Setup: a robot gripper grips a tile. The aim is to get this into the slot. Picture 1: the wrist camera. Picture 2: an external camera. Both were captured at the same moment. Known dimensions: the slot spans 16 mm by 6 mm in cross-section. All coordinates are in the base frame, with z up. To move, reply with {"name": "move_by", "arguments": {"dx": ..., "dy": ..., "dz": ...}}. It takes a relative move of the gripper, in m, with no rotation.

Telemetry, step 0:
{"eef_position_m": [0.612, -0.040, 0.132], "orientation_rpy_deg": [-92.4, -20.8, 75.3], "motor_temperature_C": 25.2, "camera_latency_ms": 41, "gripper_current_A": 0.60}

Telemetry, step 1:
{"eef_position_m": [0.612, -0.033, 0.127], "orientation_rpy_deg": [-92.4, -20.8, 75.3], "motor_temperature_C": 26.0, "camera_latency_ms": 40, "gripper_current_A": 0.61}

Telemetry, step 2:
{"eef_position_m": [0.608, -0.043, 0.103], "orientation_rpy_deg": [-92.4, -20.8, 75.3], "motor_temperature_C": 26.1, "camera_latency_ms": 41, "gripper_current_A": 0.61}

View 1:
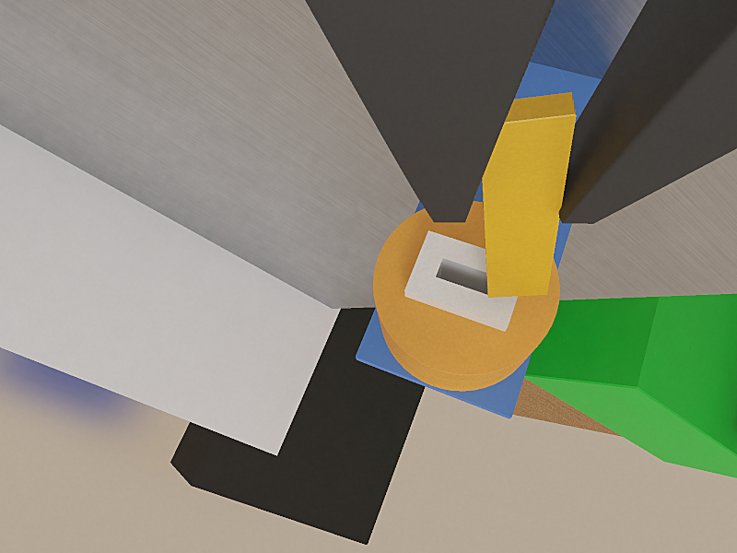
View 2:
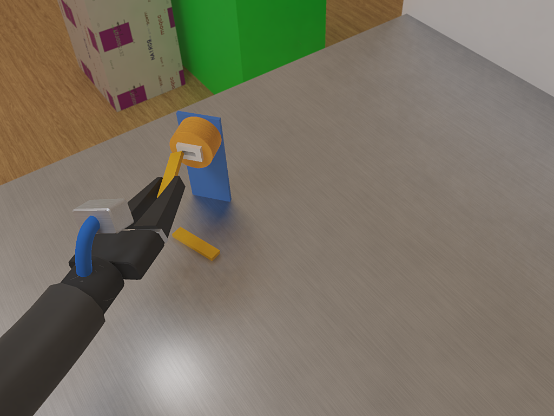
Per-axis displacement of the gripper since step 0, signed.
[-0.004, -0.003, -0.029]

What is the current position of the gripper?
[0.608, -0.043, 0.103]

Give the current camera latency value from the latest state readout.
41 ms
